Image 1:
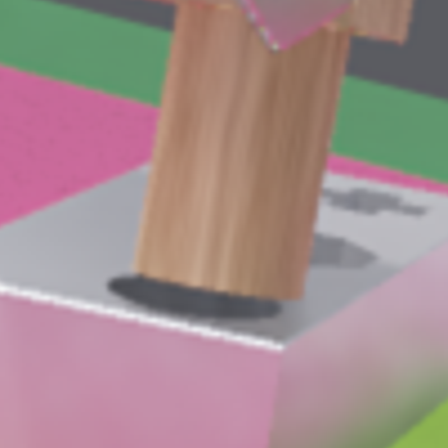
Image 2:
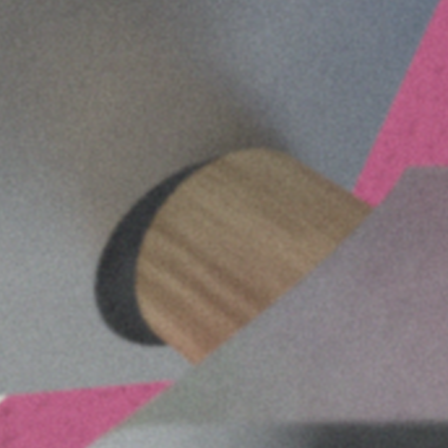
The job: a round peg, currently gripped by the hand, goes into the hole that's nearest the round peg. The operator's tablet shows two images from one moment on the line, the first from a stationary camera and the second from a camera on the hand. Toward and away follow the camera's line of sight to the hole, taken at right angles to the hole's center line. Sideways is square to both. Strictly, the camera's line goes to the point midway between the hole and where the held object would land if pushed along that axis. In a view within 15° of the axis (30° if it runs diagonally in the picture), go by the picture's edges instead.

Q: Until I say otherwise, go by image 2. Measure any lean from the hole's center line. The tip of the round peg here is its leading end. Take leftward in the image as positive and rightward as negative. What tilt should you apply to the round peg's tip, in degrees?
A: -7°

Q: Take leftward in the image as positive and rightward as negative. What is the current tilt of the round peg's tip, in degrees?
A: 7°

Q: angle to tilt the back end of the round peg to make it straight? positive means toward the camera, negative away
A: -6°

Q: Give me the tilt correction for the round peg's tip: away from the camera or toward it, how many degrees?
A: Toward the camera, 6°

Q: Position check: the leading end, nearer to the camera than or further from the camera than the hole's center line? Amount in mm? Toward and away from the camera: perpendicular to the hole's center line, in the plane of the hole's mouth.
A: 1.5 mm further

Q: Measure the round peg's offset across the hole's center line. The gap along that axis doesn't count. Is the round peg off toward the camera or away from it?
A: away
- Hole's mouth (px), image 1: [194, 296]
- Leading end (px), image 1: [217, 284]
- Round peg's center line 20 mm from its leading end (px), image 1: [237, 169]
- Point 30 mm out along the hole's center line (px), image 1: [218, 126]
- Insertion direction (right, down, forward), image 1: [-0.12, 0.96, 0.25]
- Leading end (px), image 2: [236, 251]
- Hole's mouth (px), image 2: [201, 253]
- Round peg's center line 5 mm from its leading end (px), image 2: [257, 267]
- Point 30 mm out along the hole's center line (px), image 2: [328, 390]
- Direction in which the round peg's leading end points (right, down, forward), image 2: [-0.70, -0.39, 0.59]
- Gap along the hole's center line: 2.5 mm
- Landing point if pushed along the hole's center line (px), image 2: [226, 241]
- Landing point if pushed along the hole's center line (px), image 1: [215, 298]

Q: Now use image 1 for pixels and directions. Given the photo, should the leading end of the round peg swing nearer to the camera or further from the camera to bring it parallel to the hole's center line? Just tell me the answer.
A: Further
